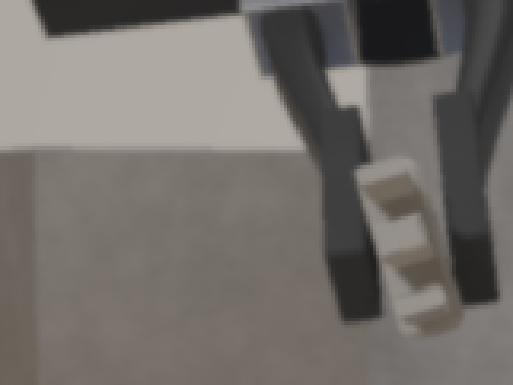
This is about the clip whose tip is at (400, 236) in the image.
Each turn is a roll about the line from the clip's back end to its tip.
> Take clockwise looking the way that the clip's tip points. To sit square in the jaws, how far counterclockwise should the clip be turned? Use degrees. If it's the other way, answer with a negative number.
9
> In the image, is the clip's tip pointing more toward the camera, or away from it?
Toward
